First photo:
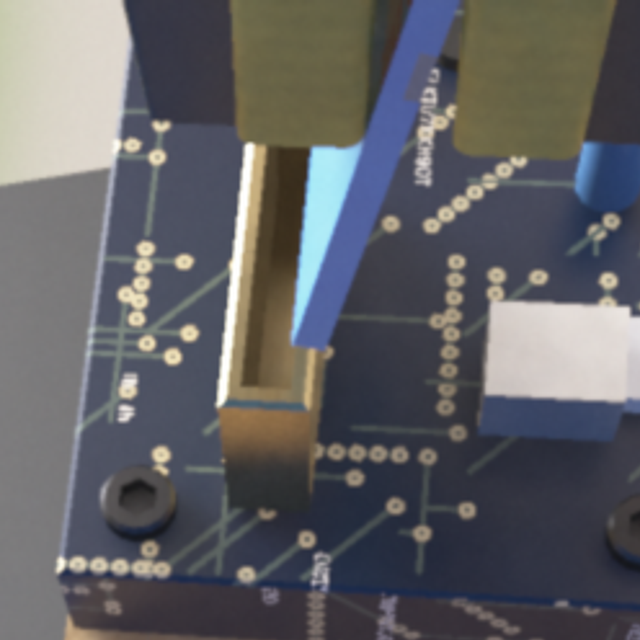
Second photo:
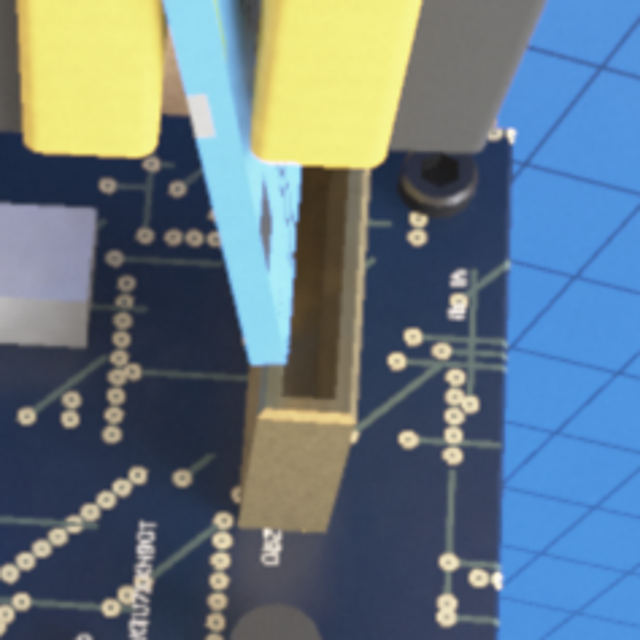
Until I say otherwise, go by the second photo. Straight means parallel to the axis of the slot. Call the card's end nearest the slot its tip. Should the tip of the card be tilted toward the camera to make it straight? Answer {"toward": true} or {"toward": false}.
{"toward": true}

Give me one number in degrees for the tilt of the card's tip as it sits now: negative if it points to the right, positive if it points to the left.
-12.2°

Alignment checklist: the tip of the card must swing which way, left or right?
left

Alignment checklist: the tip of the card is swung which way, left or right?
right

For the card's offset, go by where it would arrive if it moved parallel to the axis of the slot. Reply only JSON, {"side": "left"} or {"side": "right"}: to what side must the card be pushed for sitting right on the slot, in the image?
{"side": "right"}
